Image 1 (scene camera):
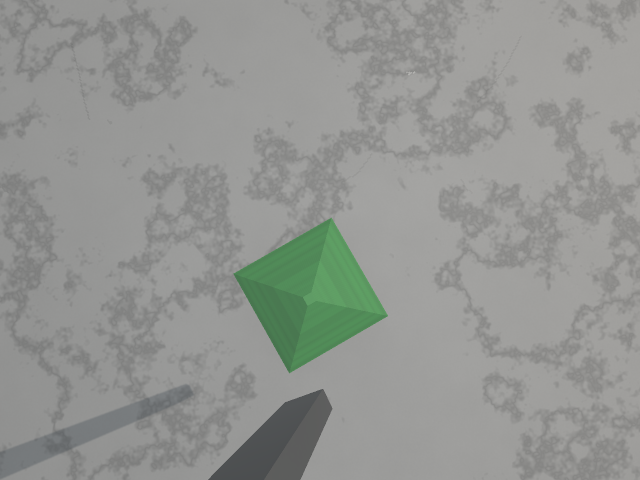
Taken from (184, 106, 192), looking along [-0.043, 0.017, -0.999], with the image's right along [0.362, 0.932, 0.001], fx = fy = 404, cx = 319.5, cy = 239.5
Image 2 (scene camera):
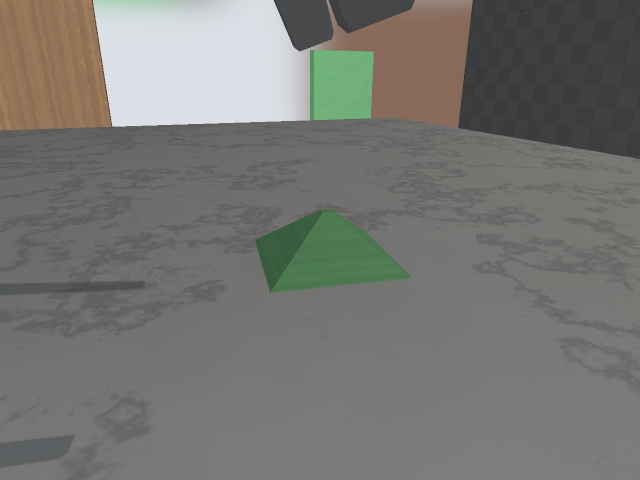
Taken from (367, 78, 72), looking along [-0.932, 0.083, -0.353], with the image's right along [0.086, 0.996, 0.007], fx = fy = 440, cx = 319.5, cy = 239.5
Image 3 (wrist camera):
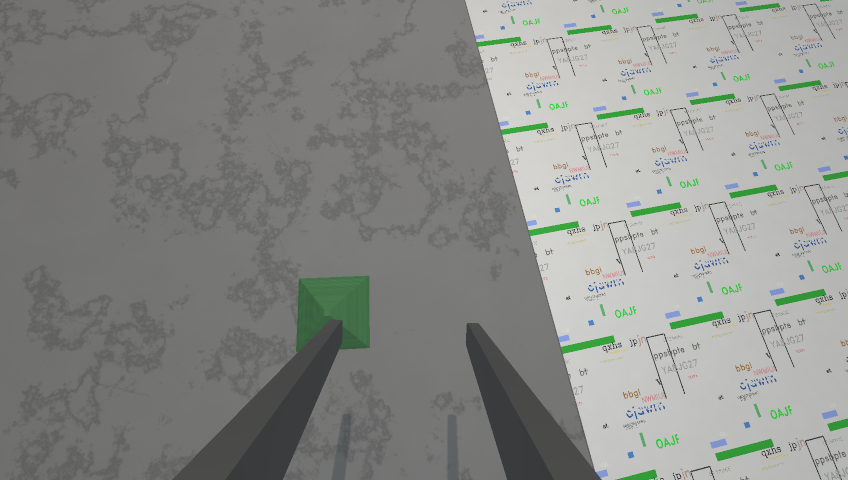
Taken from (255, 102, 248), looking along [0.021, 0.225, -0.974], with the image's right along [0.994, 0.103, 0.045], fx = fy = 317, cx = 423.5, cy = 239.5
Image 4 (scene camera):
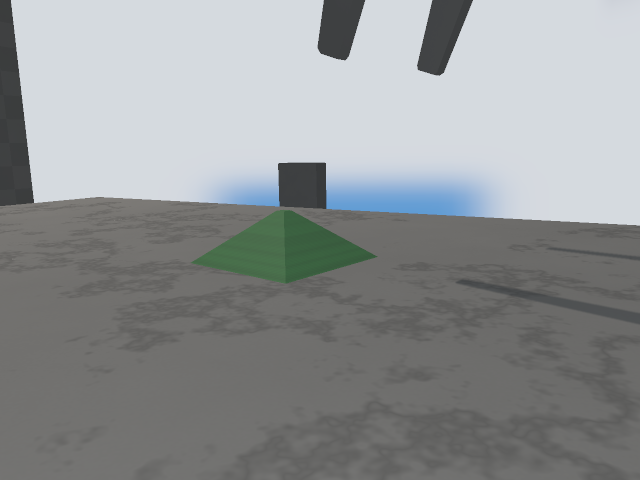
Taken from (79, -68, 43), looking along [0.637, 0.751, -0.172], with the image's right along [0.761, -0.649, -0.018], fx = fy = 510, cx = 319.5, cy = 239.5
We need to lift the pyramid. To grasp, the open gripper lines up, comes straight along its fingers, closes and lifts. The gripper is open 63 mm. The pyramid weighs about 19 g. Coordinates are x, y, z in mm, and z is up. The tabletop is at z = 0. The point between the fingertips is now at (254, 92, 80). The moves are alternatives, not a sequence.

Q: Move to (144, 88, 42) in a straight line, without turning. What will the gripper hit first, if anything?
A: Nothing

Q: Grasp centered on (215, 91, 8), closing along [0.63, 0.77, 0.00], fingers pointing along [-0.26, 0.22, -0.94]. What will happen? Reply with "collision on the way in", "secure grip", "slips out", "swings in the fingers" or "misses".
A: slips out
